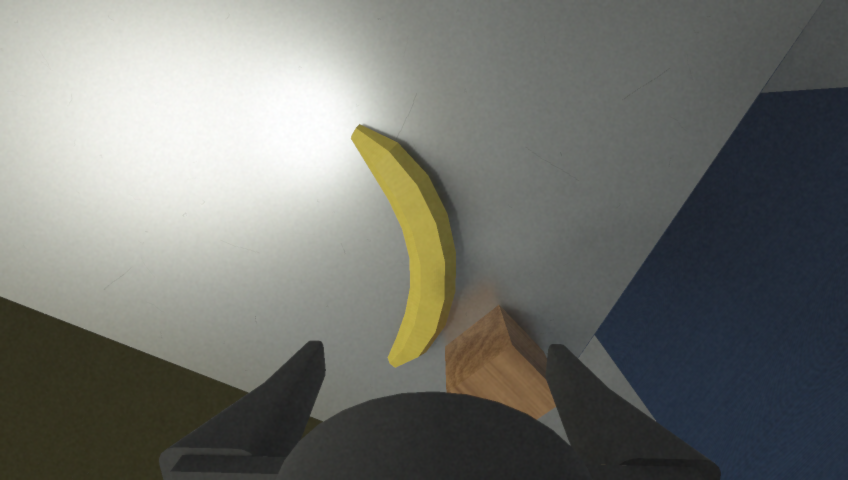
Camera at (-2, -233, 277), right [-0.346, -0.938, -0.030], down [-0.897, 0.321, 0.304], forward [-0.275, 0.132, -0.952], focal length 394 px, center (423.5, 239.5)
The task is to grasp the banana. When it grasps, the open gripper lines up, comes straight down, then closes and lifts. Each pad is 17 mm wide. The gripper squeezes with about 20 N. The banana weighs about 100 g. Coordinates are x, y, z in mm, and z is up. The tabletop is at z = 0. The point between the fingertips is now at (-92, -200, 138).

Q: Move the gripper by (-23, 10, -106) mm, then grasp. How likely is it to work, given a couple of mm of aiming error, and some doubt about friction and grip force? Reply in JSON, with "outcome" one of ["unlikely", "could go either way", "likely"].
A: {"outcome": "unlikely"}

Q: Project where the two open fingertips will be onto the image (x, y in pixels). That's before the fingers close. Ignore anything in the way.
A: (367, 299) and (500, 300)

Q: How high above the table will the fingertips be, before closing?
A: 33 mm

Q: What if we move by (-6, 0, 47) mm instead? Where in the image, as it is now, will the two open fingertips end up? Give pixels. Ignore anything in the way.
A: (291, 463) and (593, 470)

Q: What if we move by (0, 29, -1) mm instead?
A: (264, 375) and (479, 379)

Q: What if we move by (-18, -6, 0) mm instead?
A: (355, 387) and (572, 391)

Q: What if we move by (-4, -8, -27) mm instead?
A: (358, 327) and (549, 330)

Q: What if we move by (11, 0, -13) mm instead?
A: (321, 319) and (532, 321)

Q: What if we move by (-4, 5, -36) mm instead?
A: (336, 325) and (518, 327)

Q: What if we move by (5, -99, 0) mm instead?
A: (557, 272) and (806, 275)

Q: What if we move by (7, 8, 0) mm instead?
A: (299, 349) and (522, 353)
